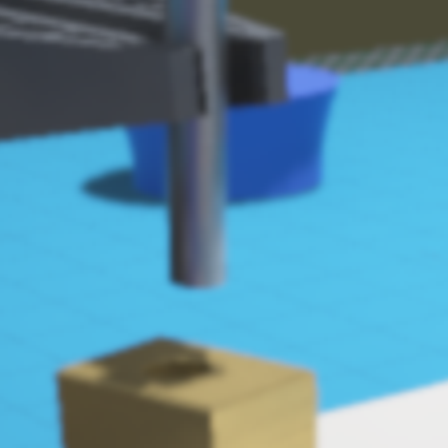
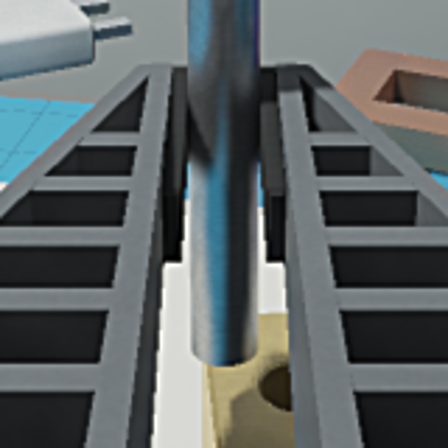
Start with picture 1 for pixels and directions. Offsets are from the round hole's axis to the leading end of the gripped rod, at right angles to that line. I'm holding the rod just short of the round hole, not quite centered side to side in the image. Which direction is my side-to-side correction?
Leftward.
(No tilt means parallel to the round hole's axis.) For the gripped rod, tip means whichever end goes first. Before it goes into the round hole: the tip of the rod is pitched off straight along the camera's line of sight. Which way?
Away from the lens
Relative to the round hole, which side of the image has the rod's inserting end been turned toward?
Left
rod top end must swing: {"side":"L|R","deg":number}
{"side":"L","deg":3}
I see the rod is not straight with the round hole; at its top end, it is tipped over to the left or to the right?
It is tipped to the right.
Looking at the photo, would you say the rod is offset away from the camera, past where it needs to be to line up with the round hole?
Yes
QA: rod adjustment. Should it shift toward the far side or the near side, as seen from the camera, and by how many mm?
Near side, 9.4 mm
